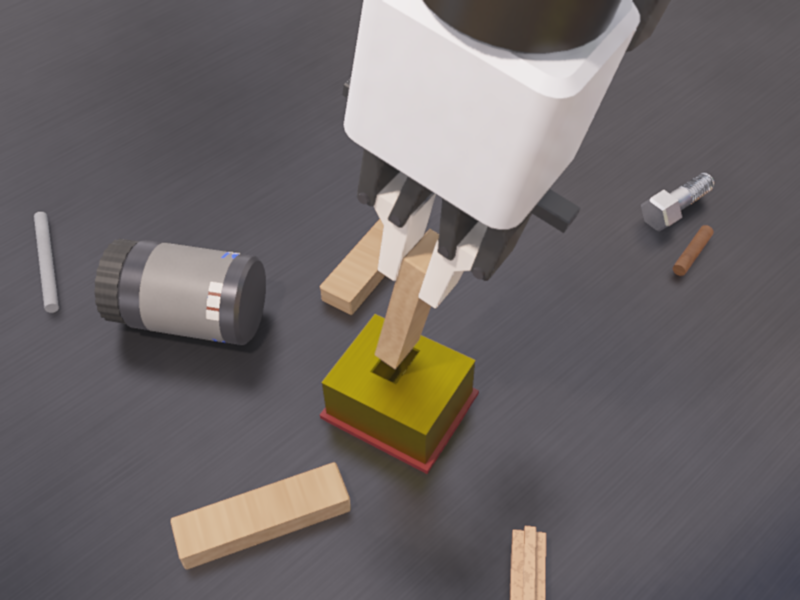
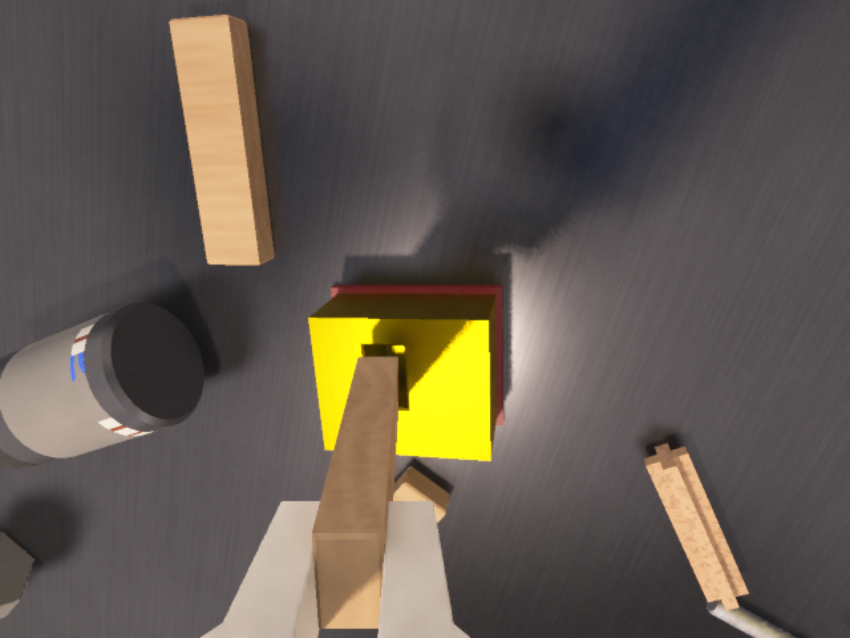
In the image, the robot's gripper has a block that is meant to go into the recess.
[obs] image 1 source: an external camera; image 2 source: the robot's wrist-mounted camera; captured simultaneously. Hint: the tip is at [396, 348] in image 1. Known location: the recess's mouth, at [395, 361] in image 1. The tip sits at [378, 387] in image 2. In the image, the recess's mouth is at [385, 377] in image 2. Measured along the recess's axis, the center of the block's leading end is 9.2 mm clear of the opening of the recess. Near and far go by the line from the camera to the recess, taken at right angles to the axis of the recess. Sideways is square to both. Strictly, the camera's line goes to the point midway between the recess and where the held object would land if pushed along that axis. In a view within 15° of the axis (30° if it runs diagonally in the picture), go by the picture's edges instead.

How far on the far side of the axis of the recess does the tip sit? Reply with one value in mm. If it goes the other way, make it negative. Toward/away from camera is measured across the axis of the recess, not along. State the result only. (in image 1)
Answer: 0.8

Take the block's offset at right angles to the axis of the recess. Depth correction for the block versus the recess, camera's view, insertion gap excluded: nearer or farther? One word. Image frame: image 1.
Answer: nearer

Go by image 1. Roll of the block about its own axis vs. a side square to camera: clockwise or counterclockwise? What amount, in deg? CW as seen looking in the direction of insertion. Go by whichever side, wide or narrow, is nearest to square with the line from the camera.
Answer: clockwise, 19°

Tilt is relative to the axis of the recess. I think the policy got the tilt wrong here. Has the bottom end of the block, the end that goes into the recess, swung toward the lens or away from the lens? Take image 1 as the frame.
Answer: away

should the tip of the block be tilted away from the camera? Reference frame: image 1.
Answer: no

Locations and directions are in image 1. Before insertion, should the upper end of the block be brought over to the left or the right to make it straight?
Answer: left

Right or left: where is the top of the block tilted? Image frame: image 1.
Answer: right

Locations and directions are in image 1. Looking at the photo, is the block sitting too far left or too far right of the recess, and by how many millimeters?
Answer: Too far right, 0.9 mm

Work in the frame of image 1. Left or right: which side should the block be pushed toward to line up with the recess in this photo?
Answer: left

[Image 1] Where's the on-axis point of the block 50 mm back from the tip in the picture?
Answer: [416, 288]

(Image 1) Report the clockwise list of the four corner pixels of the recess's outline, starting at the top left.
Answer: [395, 340], [418, 350], [395, 382], [371, 371]

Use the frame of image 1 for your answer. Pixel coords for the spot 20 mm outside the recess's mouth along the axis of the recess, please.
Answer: [394, 335]

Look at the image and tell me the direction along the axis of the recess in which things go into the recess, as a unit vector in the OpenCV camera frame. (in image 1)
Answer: [0.02, 0.63, 0.77]

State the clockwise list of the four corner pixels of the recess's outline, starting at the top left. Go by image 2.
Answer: [363, 345], [403, 346], [407, 409], [368, 407]

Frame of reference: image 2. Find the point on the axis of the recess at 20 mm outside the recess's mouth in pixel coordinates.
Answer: [367, 407]

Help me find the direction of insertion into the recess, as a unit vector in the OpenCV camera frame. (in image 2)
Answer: [0.21, -0.33, 0.92]

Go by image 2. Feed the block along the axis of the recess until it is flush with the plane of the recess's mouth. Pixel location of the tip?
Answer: [386, 374]

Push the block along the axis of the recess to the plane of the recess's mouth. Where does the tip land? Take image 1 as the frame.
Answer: [397, 359]
